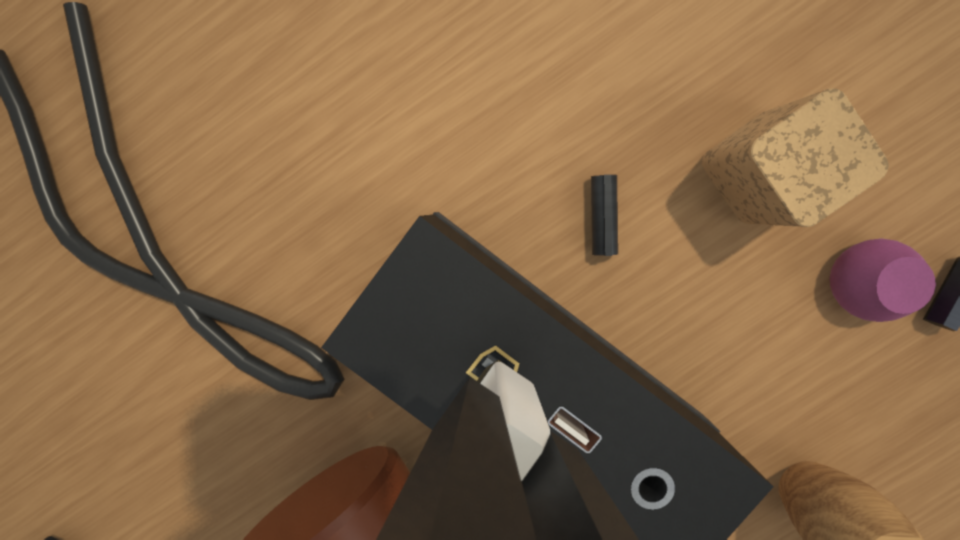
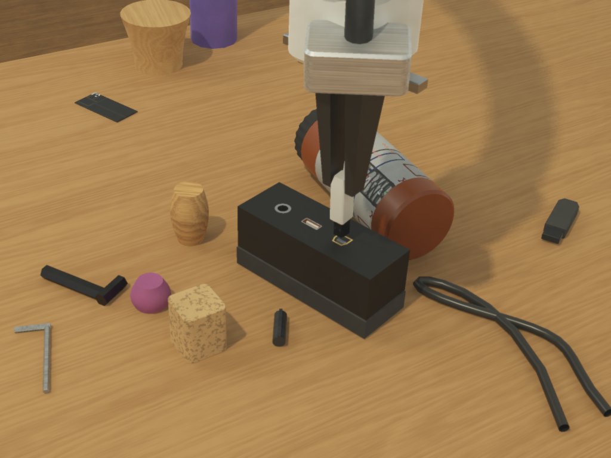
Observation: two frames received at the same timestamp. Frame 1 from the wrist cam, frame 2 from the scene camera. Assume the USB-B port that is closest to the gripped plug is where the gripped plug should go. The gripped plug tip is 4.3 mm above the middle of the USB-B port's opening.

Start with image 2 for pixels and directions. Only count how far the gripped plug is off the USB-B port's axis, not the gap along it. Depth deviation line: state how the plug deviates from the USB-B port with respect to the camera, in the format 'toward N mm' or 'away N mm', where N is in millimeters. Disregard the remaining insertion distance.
away 0.8 mm
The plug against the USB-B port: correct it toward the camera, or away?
toward the camera
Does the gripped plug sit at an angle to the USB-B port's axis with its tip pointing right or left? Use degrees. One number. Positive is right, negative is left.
+1.7
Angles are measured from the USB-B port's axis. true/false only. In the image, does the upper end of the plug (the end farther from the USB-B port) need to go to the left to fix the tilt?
false
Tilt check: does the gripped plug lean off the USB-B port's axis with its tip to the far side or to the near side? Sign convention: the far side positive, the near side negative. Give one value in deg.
+2.2
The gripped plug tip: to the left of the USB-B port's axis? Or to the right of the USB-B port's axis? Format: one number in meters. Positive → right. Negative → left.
-0.0008
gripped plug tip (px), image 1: (498, 378)
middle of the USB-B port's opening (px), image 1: (495, 370)
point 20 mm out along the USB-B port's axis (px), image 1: (495, 398)
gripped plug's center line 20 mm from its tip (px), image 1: (502, 406)
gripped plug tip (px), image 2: (340, 233)
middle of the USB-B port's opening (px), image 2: (341, 239)
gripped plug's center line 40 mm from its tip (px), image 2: (342, 180)
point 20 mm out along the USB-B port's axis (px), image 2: (343, 213)
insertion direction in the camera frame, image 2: [-0.04, 0.81, 0.59]
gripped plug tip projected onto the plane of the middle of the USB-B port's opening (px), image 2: (340, 239)
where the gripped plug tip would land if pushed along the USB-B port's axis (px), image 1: (498, 373)
